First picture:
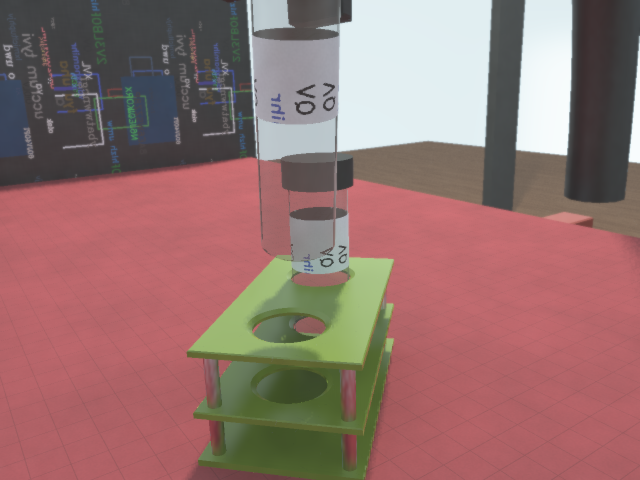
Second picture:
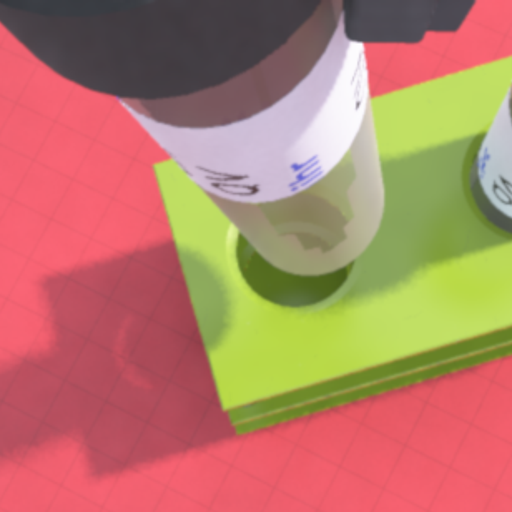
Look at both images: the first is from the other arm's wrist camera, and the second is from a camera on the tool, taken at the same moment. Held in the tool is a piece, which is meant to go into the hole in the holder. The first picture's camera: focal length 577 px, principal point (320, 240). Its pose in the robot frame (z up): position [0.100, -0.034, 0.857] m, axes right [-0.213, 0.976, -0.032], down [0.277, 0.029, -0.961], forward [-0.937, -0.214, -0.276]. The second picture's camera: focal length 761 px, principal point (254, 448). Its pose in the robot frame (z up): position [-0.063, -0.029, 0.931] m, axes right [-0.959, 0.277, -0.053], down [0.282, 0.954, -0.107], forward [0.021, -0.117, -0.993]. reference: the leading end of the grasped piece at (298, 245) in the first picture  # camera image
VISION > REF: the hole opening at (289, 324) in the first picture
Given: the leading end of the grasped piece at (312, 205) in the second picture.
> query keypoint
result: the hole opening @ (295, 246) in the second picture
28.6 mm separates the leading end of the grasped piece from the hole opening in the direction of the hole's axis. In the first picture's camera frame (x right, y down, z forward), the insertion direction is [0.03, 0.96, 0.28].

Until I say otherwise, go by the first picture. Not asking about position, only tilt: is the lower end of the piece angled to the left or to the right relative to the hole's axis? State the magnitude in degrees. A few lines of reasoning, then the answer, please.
Lower end at (298, 245)
50 mm back along its center line: (296, 98)
If it were straight, that would be at (291, 93)
The difference has a component of 4.3 px to the right
At about 3.24 px/mm, that's 4.3 / 3.24 = 1.3 mm
Its rear end leans asin(1.3 / 50) = 1° that way, so its lower end points to the left
Answer: 1° left
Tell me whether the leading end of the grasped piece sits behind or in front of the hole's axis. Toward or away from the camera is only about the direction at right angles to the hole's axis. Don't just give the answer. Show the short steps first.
The first picture: lower end at (298, 245), hole at (289, 324)
The second picture: lower end at (312, 205), hole at (295, 246)
Let g be the gap along the axis, d the offset away from the first picture's camera, and s the offset to the right in the first picture
s ≈ 4.5 mm
In the first picture it looks 26.4 mm out along the axis: 0.91 g + 0.41 d = 26.4
In the second picture it looks 3.0 mm across the axis (right is positive): 0.84 d + 0.54 s = 3.0
Solving: g = 28.7 mm, d = 0.7 mm
Answer: Behind
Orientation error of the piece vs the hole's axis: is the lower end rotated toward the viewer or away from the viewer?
Away
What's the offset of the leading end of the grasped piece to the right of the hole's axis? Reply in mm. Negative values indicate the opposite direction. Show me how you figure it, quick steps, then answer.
Lower end at (298, 245), hole at (289, 324)
Gap along the axis ≈ 28.6 mm
Pushed straight in, it lands at (301, 322)
Its miss has a component of 12.8 px to the right
Scale that way ≈ 2.83 px/mm
Offset = 12.8 / 2.83 = 4.5 mm
Answer: 4.5
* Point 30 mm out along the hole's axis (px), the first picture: (284, 242)
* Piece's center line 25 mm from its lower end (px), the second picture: (289, 156)
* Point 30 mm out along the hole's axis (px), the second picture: (295, 183)
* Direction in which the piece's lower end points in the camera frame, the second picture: [0.21, -0.03, 0.98]
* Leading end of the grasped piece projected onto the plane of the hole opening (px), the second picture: (309, 262)
